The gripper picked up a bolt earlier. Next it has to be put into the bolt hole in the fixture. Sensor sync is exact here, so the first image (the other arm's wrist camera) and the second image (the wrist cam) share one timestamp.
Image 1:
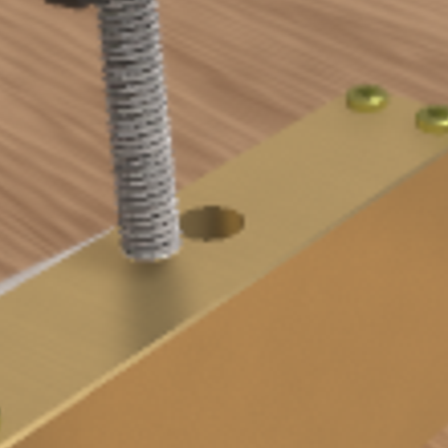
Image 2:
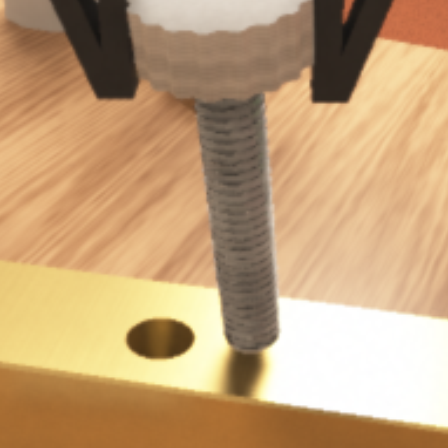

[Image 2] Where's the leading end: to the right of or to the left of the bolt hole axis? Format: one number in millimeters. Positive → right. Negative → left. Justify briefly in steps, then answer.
Leading end at [252, 334], bolt hole at [160, 338]
Gap along the axis ≈ 2.1 mm
Pushed straight in, it lands at [252, 346]
Its miss has a component of 91.4 px right
Scale that way ≈ 7.34 px/mm
Offset = 91.4 / 7.34 = 12.5 mm
Answer: 12.5
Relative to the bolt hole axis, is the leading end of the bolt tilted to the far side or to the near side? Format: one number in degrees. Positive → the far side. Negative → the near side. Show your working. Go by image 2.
If it were straight, the bolt would be seen about 53° from end-on
It's seen about 46° from end-on
Its top leans 53 - 46 = 7° to the near side, so its leading end points to the far side
Answer: 7
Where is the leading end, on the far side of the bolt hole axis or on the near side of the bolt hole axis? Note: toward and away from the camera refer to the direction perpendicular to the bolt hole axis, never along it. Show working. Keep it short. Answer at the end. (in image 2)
Image 2: leading end at [252, 334], bolt hole at [160, 338]
Image 1: leading end at [151, 250], bolt hole at [209, 223]
Let g be the gap along the axis, d the offset away from image 2's camera, and s the offset to the right in image 2
s ≈ 12.5 mm
In image 2 it looks 0.1 mm out along the axis: 0.79 g + 0.61 d - 0.04 s = 0.1
In image 1 it looks -3.0 mm out along the axis: 0.87 g - 0.23 d - 0.43 s = -3.0
Solving: g = 2.2 mm, d = -1.9 mm
Answer: near side
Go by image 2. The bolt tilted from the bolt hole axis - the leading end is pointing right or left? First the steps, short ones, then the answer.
Leading end at [252, 334]
30 mm back along its center line: [234, 143]
If it were straight, that would be at [261, 129]
The difference has a component of 28.2 px left
At about 8.71 px/mm, that's 28.2 / 8.71 = 3.2 mm
Its top leans asin(3.2 / 30) = 6° that way, so its leading end points right
Answer: right
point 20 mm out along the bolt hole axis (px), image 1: [203, 88]
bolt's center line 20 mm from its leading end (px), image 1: [136, 101]
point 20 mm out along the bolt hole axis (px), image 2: [156, 211]
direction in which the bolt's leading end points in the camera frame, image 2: [0.05, 0.74, 0.67]
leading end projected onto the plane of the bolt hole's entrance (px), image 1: [152, 264]
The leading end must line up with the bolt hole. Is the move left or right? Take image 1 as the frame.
right
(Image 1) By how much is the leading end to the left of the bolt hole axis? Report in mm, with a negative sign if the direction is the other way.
7.7
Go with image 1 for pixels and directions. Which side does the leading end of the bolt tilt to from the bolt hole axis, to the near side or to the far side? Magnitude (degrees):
8 degrees to the near side
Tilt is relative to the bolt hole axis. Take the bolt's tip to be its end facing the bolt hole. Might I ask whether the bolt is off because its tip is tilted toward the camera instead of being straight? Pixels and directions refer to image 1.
Yes
